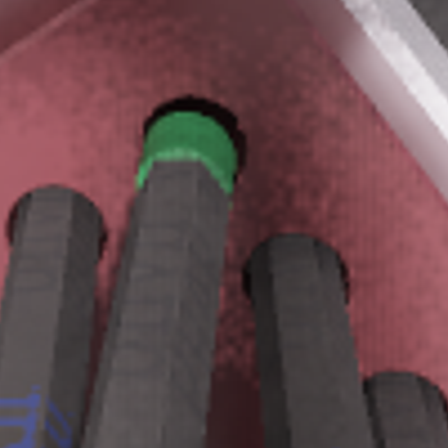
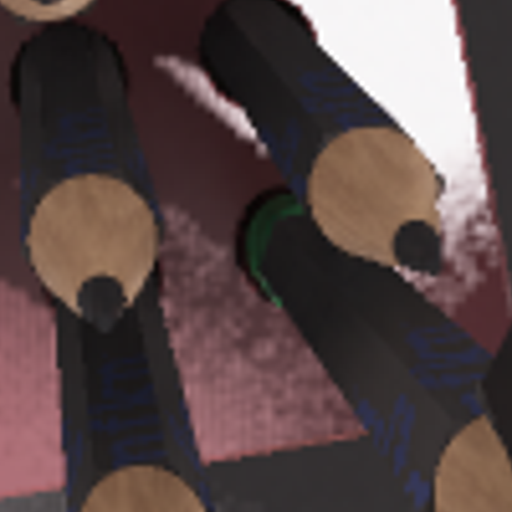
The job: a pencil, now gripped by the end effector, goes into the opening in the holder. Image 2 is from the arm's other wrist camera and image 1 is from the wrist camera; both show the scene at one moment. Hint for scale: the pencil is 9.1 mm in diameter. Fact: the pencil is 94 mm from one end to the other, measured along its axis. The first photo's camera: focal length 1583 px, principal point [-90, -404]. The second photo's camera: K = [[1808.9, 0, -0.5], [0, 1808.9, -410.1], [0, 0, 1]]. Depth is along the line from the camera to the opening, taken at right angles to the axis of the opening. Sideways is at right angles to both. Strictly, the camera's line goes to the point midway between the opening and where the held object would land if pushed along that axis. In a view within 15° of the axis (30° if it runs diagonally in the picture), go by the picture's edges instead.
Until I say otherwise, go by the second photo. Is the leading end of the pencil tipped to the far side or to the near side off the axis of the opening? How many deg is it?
far side, 6 deg
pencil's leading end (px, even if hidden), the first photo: [190, 149]
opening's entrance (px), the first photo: [192, 146]
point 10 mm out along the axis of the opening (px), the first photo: [193, 193]
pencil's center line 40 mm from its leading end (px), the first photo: [148, 407]
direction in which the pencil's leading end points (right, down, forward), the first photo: [0.25, -0.17, 0.95]
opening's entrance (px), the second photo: [294, 245]
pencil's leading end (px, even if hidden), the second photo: [296, 244]
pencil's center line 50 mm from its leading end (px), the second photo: [405, 370]
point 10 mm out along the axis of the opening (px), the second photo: [312, 277]
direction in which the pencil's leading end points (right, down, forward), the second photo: [0.02, 0.20, 0.98]
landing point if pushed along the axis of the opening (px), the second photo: [295, 243]
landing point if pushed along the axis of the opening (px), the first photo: [190, 146]

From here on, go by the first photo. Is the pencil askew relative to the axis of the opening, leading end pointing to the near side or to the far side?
near side

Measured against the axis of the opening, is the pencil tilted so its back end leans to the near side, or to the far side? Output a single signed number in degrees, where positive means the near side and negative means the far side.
-3

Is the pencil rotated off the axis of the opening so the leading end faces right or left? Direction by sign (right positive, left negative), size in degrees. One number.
5

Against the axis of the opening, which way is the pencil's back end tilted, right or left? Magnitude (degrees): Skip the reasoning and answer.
left, 5 deg
